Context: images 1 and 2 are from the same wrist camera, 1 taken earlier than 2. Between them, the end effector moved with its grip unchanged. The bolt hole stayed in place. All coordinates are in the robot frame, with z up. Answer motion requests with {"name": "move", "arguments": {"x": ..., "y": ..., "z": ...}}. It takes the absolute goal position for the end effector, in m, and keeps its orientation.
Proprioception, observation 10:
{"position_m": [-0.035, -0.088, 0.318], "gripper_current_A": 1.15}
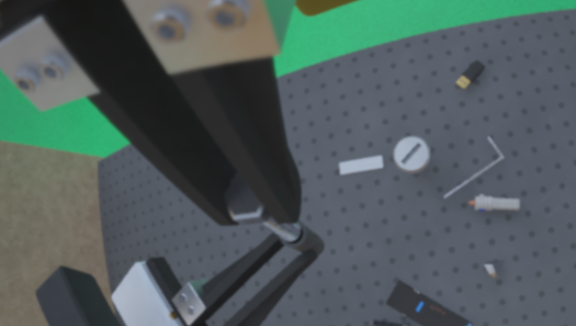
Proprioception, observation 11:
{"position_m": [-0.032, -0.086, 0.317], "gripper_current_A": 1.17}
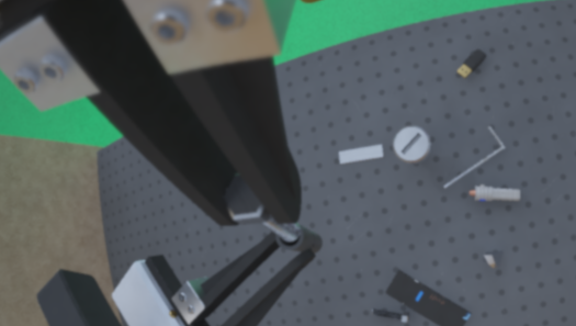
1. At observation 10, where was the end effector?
[-0.035, -0.088, 0.318]
